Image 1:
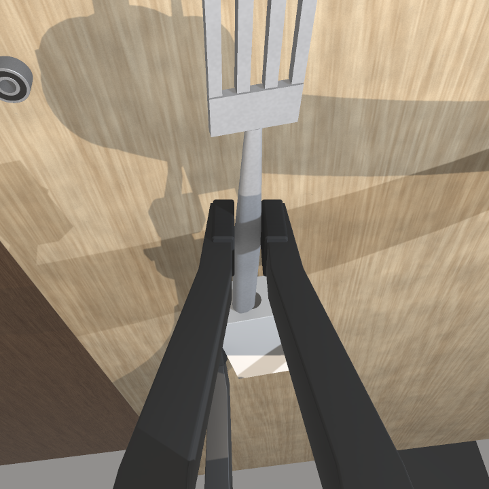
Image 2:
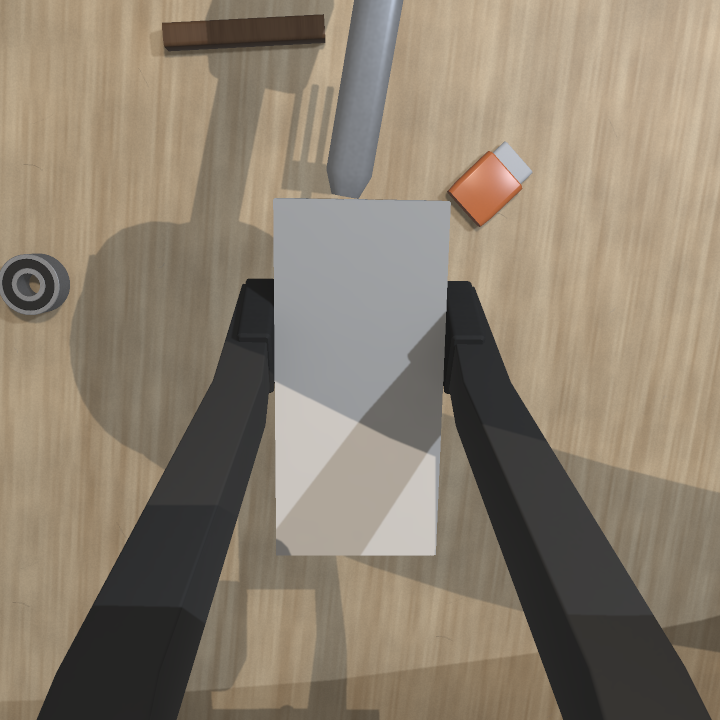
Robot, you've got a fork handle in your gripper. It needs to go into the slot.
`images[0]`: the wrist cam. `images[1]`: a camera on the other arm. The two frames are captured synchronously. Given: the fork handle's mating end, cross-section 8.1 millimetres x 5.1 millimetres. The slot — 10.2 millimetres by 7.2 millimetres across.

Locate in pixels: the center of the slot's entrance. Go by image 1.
(247, 300)
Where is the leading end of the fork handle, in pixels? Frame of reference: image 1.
(243, 309)
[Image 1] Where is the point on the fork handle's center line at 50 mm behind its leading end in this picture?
(247, 237)
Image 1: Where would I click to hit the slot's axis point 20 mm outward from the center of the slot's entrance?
(239, 275)
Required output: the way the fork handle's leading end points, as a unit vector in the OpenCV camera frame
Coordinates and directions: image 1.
[-0.02, 0.51, 0.86]
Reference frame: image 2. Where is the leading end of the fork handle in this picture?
(345, 196)
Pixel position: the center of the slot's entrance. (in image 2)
(355, 199)
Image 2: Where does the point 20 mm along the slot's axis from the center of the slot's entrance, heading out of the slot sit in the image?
(357, 81)
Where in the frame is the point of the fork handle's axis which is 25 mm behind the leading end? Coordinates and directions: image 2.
(370, 46)
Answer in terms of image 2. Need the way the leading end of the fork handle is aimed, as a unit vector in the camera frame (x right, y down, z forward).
[-0.18, 0.95, 0.24]
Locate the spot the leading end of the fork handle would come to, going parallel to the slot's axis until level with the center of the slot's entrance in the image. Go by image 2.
(345, 199)
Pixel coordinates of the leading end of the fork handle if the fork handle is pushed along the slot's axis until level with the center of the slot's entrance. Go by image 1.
(243, 309)
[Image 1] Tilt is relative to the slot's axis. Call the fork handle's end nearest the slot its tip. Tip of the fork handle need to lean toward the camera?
Yes
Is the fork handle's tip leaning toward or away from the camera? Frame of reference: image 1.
It's leaning away from the camera.
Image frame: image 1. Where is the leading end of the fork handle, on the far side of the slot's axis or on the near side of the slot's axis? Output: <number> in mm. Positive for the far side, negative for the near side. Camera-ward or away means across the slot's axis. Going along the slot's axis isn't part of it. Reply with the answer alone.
-3
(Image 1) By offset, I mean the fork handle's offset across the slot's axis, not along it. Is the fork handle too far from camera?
No
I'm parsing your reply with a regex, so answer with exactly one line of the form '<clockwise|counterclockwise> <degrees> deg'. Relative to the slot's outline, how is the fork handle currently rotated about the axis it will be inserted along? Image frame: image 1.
counterclockwise 7 deg
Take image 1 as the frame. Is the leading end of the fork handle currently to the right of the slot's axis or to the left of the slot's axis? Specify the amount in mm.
Left, 3 mm
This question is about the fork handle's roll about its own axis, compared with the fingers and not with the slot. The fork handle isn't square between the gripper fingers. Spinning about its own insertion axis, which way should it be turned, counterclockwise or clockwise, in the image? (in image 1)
clockwise
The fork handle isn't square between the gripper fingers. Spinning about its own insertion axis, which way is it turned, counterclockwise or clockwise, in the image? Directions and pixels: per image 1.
counterclockwise
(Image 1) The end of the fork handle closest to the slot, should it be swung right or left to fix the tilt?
It should be swung right.
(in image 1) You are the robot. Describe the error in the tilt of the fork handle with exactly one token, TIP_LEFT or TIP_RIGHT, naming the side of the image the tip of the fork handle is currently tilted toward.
TIP_LEFT
